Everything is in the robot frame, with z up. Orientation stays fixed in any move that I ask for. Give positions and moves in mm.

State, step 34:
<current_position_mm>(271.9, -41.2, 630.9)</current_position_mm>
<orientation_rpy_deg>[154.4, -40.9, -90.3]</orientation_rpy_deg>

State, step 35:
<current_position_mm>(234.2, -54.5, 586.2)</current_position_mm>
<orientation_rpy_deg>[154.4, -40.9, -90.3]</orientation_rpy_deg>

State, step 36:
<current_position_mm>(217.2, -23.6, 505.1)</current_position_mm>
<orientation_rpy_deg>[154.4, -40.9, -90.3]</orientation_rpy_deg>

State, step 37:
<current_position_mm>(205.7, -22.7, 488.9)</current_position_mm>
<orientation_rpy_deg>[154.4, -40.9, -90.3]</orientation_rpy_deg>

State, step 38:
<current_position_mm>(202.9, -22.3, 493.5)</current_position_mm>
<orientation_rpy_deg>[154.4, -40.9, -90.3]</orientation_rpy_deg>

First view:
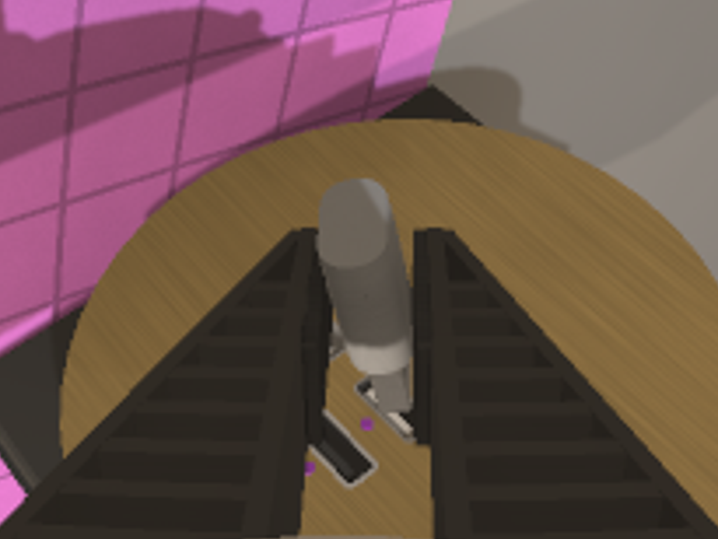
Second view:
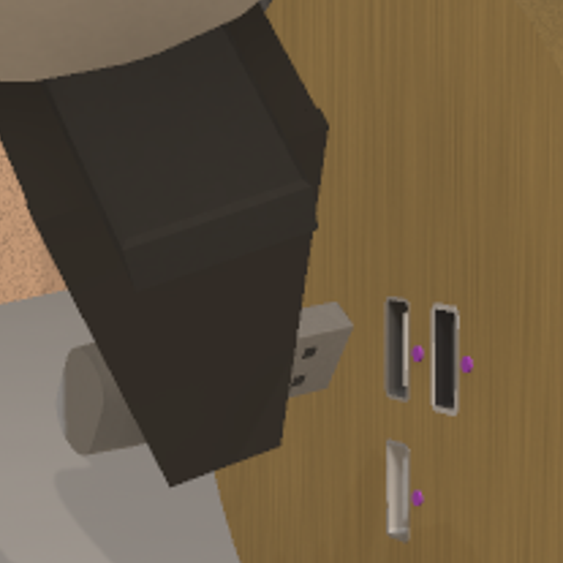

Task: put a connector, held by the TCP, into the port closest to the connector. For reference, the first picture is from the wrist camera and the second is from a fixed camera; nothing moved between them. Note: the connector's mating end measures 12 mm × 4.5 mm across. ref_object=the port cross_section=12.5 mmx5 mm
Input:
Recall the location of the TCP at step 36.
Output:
(217.2, -23.6, 505.1)
